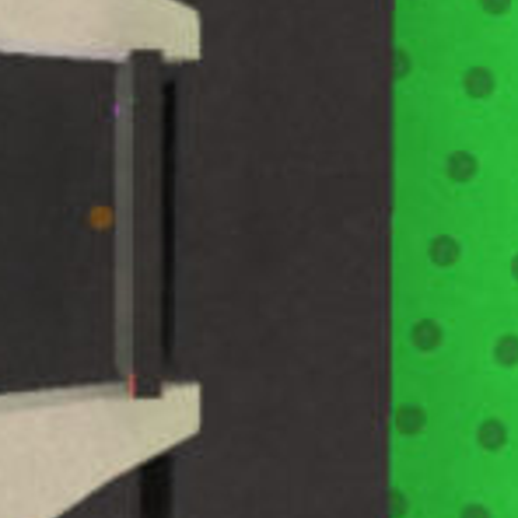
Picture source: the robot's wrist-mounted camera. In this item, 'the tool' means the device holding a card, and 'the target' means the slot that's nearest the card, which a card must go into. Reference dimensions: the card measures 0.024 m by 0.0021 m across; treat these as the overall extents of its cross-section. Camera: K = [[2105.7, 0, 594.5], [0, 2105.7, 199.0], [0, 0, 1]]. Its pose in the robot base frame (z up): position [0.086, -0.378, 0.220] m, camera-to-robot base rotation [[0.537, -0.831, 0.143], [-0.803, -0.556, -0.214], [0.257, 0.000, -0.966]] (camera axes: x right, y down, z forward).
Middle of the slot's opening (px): [159, 217]
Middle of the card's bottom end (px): [128, 219]
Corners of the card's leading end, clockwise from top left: [115, 75], [141, 75], [141, 363], [115, 363]
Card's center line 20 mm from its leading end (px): [139, 221]
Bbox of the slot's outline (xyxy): [141, 74, 177, 361]
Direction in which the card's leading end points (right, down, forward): [-0.26, 0.00, 0.97]
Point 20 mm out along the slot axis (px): [174, 220]

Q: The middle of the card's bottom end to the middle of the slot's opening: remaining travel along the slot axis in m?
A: Unclear when looking along the axis: roughly 0.000 to 0.009 m. A side view would help.
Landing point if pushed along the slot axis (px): [125, 218]
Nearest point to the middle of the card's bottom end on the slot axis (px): [163, 218]

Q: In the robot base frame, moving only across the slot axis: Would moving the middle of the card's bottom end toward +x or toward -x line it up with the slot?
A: +x

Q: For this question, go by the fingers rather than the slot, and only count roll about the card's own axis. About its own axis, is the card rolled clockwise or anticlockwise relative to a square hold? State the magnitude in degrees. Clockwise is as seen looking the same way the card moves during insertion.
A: 0 degrees

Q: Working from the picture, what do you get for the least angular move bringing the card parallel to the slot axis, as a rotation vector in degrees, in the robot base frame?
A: [0, 0, 0]

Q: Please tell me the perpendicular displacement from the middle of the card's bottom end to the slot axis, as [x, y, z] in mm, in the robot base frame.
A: [1.7, -2.3, 0.0]

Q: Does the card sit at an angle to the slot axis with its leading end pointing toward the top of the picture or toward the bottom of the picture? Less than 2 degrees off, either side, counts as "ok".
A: ok
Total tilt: 0 degrees
